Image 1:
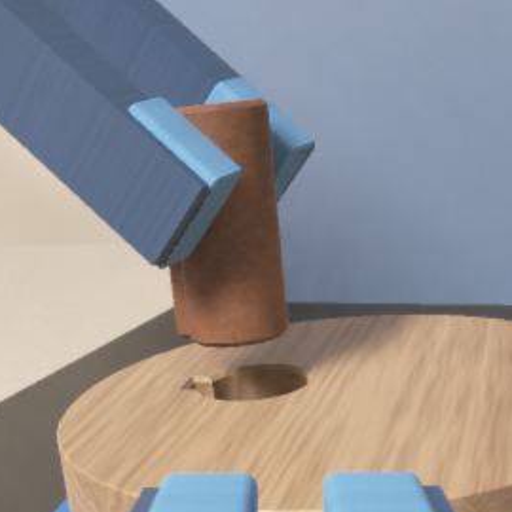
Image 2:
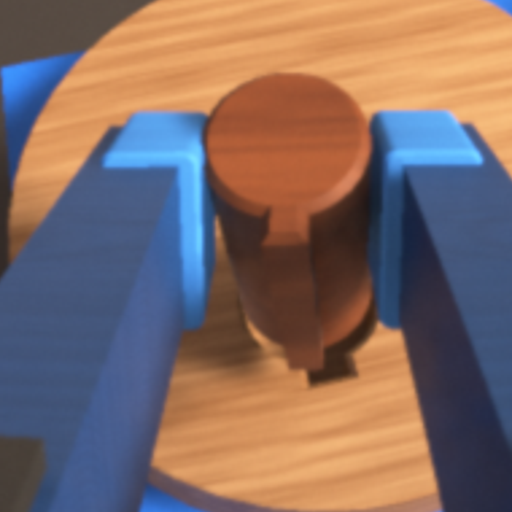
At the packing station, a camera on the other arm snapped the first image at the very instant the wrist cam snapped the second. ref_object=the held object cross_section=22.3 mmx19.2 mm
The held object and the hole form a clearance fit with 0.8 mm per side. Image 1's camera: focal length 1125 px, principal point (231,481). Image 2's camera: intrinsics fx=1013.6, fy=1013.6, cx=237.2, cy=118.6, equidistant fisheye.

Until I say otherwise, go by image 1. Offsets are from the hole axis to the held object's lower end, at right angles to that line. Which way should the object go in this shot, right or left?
It should go right.
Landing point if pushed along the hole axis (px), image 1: (244,380)
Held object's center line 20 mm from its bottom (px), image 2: (297,231)
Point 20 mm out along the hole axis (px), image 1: (244,281)

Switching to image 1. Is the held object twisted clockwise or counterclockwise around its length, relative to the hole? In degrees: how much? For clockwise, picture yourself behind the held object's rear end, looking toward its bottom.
12.8° clockwise
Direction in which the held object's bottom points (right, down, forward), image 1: [0.11, 0.94, 0.33]

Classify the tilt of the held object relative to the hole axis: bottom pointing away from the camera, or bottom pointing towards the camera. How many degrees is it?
3.5° towards

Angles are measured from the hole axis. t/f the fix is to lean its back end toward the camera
true
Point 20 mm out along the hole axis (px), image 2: (309,241)
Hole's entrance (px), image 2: (309,300)
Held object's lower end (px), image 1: (239,337)
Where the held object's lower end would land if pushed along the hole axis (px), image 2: (306,314)
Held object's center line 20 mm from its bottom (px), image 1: (228,233)
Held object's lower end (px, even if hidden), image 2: (306,291)
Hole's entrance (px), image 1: (254,381)

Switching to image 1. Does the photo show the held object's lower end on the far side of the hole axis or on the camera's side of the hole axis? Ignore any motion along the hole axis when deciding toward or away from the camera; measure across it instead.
Far side

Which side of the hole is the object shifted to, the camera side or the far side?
The far side, 2 mm.

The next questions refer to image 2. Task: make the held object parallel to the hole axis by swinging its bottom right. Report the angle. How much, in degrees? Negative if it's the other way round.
-3.1

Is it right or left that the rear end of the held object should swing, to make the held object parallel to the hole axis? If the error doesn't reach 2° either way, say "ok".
Right

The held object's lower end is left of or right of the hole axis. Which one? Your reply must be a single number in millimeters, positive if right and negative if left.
-1
